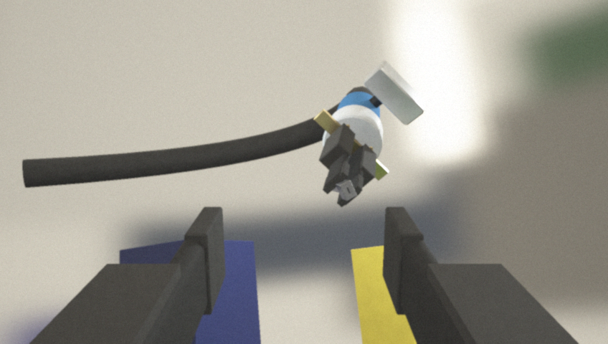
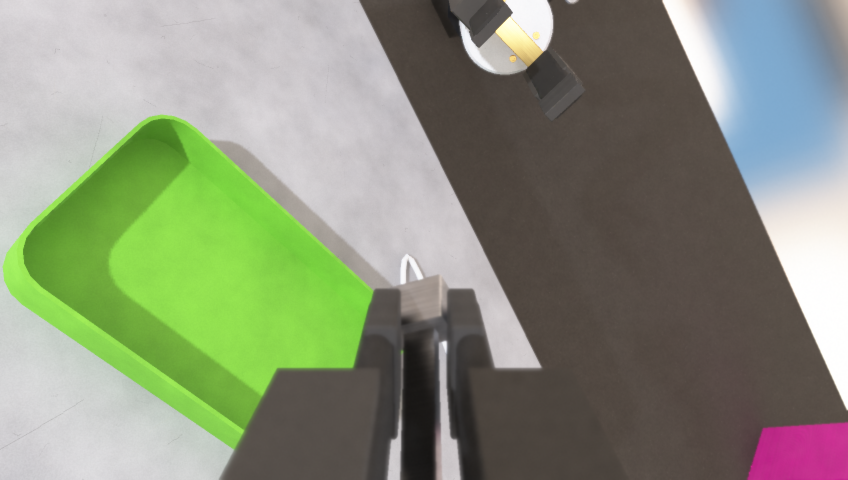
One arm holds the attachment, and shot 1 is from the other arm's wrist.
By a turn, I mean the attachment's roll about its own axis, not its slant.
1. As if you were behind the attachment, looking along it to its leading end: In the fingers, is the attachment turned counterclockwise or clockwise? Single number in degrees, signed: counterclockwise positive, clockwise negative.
+22.0
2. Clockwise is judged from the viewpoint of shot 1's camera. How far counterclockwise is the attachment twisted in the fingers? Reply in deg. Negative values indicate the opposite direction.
-22.0
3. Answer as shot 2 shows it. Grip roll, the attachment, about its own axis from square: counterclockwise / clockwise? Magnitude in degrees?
counterclockwise, 22.0°
